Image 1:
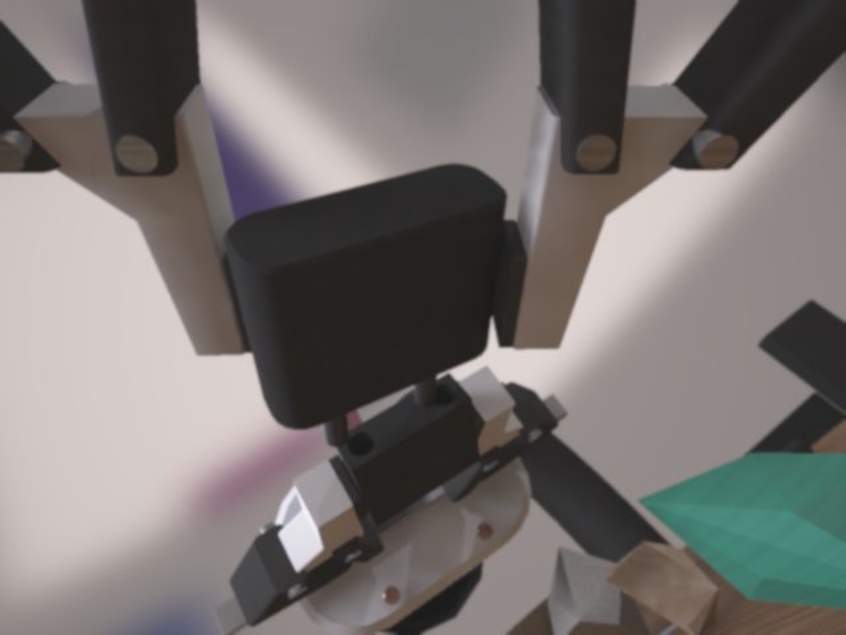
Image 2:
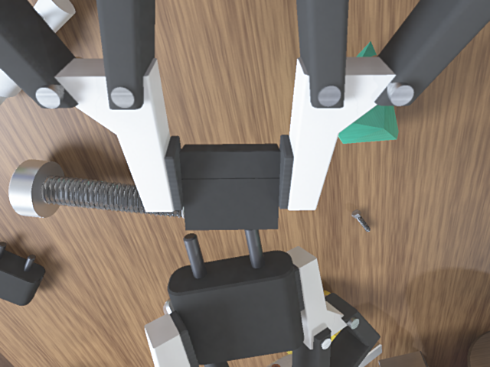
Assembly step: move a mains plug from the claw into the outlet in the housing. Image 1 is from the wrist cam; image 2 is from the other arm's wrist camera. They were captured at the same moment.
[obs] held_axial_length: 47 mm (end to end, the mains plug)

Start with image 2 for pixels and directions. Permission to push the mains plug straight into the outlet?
Not yet. Tilt the mains plug's back end 10.1 deg left, pivoting on its tip. Move the mains plug 4 mm right and 1 mm to the far side. Then push it straight in.
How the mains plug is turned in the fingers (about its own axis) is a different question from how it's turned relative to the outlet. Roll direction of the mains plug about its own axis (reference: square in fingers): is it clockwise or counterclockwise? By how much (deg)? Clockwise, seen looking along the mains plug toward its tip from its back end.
counterclockwise, 27.8 deg
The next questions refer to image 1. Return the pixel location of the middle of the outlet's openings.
x=403, y=418
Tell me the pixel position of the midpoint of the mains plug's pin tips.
x=382, y=419
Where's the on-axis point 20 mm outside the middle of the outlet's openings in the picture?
x=383, y=352
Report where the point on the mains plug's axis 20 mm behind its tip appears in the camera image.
x=379, y=345
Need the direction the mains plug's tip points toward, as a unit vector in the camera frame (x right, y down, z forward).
[-0.02, 0.75, 0.66]
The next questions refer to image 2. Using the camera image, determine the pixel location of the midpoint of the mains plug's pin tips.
x=220, y=230
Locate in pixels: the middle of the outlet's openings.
x=232, y=223
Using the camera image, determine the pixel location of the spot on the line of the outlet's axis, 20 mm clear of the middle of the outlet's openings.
x=233, y=277
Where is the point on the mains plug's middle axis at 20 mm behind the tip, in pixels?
x=232, y=282
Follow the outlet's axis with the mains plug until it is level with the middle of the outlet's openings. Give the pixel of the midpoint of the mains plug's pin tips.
x=219, y=224
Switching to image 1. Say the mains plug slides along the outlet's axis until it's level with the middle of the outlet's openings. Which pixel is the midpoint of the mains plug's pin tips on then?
x=385, y=425
